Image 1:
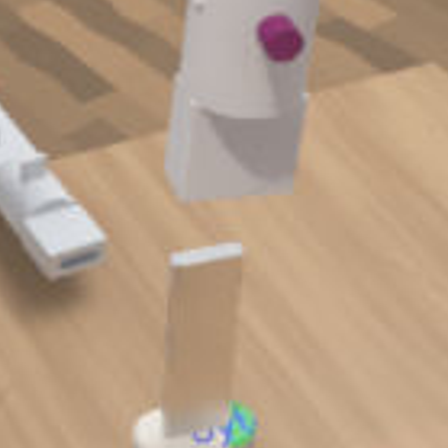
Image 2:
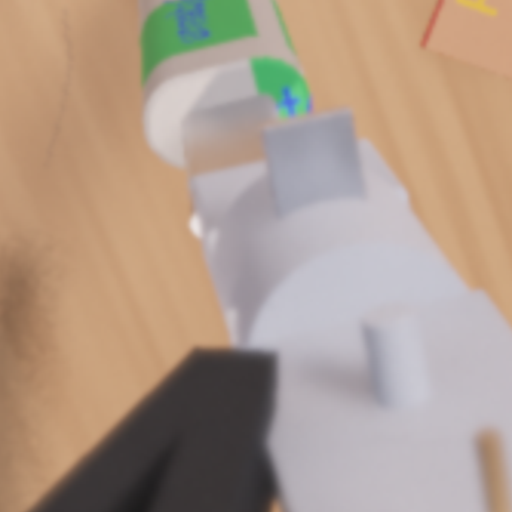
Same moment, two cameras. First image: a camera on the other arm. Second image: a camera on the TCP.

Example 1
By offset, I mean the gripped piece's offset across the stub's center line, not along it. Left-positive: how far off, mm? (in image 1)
-1.9 mm
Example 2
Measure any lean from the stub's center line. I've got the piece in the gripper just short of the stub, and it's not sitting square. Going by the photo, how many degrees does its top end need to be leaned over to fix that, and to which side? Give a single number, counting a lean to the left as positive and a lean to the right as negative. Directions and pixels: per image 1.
3°
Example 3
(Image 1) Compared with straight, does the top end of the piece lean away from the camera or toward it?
away
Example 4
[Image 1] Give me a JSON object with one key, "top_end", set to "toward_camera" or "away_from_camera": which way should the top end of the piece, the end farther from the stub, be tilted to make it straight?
{"top_end": "toward_camera"}
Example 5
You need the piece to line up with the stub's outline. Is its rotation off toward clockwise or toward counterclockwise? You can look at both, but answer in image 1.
It's off toward clockwise.
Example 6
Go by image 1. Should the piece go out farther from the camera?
No
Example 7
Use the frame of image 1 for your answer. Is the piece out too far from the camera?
Yes
